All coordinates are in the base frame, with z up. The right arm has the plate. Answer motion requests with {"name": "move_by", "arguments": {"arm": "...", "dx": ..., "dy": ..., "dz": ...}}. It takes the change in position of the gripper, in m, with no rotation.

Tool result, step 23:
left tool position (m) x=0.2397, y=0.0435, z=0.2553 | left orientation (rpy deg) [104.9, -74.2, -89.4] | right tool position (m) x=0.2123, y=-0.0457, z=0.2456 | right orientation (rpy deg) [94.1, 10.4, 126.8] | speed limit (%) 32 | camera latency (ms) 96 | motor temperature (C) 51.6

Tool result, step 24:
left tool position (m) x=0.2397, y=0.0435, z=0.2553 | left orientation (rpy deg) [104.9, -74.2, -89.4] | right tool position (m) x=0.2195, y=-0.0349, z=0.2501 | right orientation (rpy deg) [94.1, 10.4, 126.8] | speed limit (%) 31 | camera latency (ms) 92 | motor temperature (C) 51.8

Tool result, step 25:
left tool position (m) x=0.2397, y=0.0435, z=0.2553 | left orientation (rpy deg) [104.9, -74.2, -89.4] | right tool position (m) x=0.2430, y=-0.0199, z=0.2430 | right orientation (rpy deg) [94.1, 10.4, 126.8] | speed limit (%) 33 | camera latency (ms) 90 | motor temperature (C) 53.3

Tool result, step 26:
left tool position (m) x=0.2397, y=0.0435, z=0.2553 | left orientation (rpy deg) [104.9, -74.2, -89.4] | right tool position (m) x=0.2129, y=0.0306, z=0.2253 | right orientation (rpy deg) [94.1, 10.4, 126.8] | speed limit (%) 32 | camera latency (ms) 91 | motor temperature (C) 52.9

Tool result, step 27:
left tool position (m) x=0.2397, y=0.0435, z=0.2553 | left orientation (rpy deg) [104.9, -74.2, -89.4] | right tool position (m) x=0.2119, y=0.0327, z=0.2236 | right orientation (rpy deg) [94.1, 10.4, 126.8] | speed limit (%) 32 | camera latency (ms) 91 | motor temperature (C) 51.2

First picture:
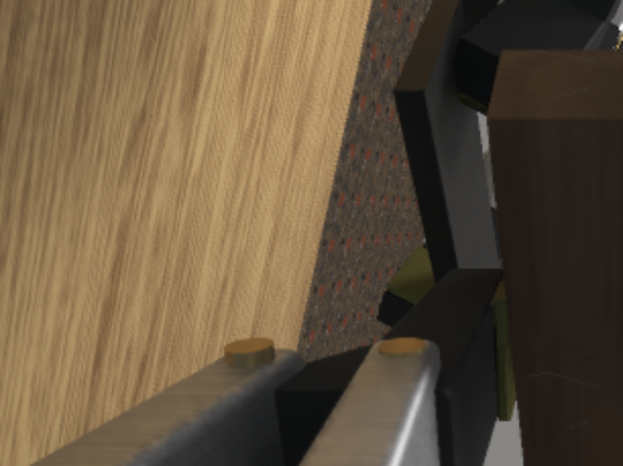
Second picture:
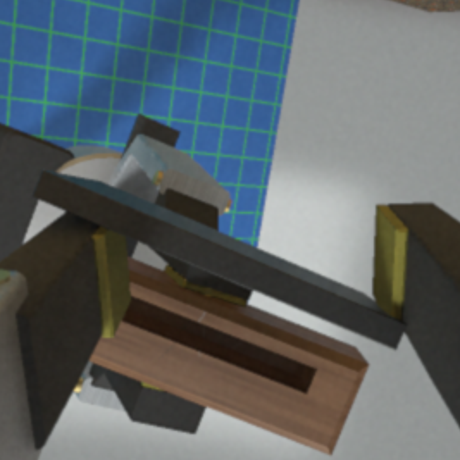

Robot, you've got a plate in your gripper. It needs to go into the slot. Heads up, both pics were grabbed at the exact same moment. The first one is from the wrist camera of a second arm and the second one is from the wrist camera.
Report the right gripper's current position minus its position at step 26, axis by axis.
x=-0.0010, y=0.0021, z=-0.0017
